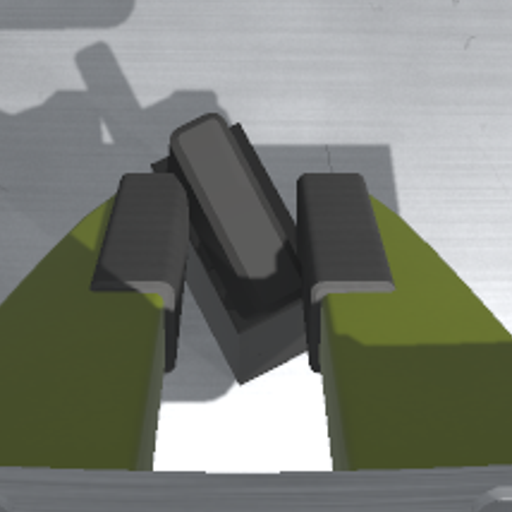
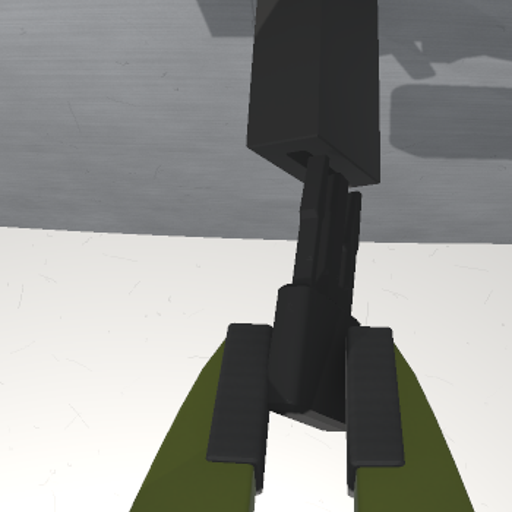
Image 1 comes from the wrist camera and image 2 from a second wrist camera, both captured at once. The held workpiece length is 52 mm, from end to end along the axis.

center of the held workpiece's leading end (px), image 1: (213, 254)
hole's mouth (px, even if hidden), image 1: (239, 224)
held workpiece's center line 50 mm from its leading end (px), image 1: (238, 213)
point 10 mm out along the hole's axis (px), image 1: (238, 206)
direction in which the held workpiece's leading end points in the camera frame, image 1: [-0.08, 0.25, 0.97]
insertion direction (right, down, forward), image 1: [0.00, 0.41, 0.91]
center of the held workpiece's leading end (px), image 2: (336, 176)
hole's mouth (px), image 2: (317, 167)
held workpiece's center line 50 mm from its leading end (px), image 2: (310, 410)
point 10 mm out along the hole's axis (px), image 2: (316, 210)
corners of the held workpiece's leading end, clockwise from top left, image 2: (307, 157), (325, 153), (362, 194), (345, 197)
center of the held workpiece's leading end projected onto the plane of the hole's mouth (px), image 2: (336, 157)
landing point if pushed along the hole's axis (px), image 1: (214, 261)
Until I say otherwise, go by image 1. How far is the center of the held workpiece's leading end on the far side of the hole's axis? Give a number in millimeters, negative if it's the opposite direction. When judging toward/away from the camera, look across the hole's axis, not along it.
-6.2
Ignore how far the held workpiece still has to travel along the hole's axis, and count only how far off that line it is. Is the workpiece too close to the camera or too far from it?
Too close
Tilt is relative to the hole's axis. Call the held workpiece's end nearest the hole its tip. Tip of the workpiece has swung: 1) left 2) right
1
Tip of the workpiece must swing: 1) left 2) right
2
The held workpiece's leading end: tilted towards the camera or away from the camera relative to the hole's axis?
away
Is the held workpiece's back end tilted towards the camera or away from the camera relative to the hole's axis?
towards
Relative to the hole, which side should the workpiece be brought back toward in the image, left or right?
Right
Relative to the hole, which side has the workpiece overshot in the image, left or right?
Left
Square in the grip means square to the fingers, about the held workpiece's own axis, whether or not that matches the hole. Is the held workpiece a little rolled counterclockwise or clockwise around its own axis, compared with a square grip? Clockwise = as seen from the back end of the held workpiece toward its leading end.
counterclockwise
